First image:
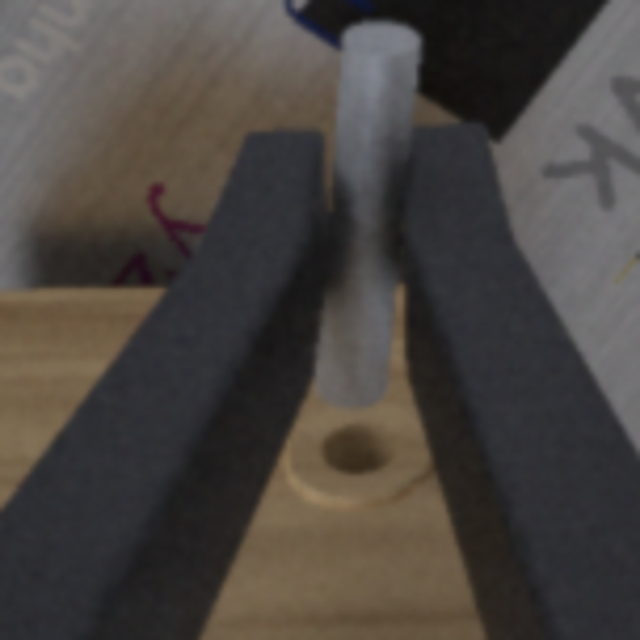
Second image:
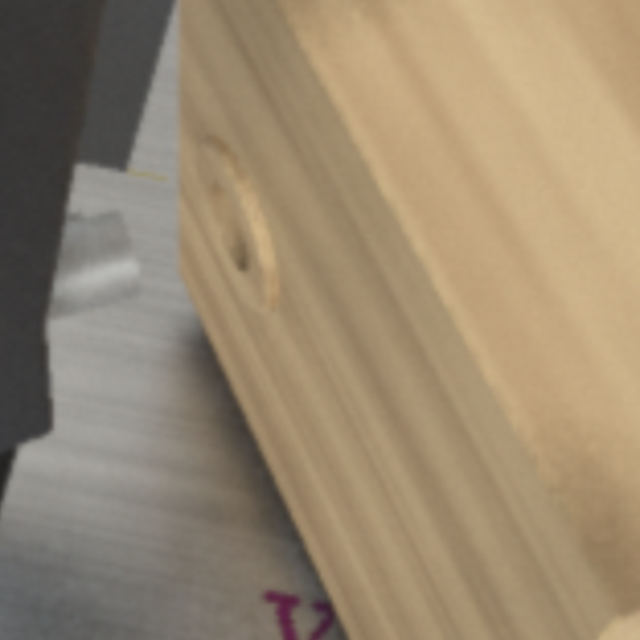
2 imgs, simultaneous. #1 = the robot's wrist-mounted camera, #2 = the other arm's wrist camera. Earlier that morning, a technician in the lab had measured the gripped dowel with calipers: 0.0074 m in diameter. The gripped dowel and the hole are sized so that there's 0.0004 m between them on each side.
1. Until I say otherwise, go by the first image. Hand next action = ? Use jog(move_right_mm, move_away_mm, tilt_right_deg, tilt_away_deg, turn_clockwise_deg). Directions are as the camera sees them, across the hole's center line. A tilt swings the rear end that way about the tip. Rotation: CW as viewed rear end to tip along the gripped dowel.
jog(0.9, 2.7, -5, 0, 0)
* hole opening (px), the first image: [360, 447]
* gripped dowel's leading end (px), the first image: [351, 386]
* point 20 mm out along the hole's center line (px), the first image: [359, 278]
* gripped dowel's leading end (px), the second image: [128, 252]
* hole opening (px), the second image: [229, 227]
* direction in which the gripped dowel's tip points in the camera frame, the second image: [0.95, -0.26, 0.19]
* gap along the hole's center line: 9 mm
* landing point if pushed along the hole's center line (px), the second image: [233, 216]
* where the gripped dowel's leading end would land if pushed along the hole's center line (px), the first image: [352, 465]
